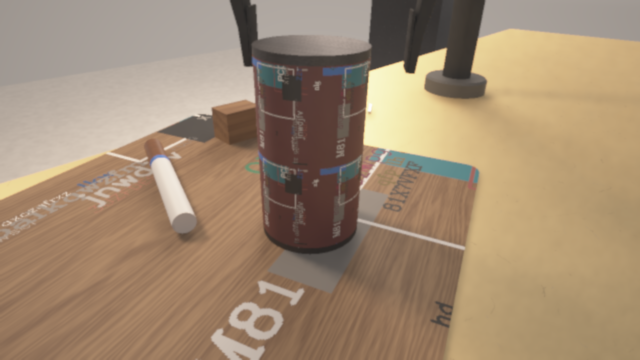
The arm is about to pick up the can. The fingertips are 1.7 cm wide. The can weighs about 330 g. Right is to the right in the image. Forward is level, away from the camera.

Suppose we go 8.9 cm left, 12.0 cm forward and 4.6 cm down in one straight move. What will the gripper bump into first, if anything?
Nothing
